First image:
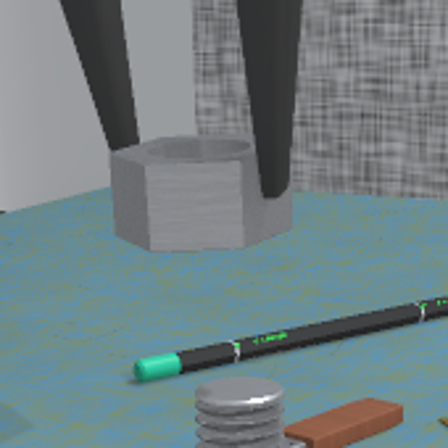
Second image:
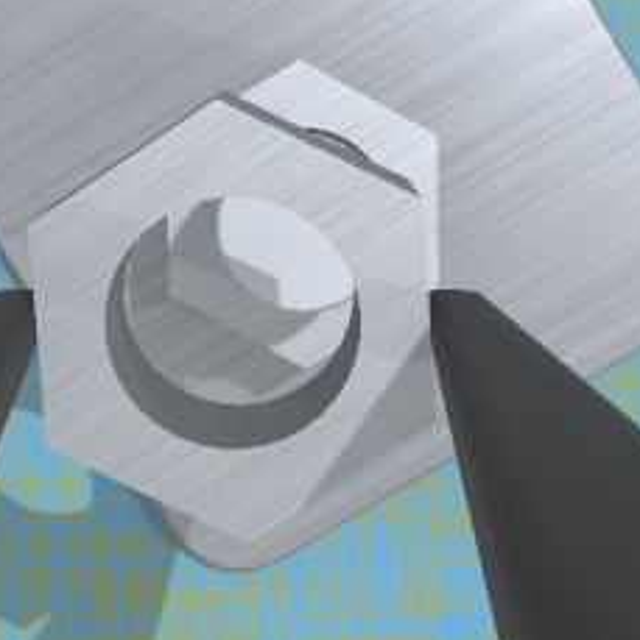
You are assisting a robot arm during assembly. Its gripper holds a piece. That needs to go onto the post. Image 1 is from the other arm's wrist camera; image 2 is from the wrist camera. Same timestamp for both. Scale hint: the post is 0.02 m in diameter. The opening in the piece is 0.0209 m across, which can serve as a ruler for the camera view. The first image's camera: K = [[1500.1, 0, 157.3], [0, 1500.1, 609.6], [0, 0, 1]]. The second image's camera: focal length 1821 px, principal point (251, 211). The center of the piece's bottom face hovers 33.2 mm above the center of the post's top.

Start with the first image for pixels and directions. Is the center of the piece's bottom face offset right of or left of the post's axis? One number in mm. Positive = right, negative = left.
-6.6

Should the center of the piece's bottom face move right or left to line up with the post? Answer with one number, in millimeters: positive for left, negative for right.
-6.6

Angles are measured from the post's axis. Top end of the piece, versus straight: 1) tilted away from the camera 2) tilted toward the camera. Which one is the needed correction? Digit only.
1

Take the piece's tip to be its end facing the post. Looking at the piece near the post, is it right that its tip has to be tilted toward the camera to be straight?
Yes

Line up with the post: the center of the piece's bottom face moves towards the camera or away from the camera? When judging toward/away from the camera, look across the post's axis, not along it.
towards

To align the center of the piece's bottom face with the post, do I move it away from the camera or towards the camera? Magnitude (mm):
towards, 1.1 mm

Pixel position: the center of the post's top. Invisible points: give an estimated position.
(239, 388)

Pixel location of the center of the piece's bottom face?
(203, 232)

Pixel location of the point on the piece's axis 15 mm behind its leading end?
(199, 158)

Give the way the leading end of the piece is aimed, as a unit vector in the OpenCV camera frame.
[0.07, 0.89, 0.45]

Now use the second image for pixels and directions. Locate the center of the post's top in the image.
(302, 227)

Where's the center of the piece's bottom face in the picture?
(238, 291)

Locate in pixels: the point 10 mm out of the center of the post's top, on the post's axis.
(302, 235)

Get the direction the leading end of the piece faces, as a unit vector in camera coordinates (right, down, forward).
[0.02, -0.11, 0.99]

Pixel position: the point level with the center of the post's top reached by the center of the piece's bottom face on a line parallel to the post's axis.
(249, 256)

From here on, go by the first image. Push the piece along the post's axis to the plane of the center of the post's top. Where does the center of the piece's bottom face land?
(208, 388)
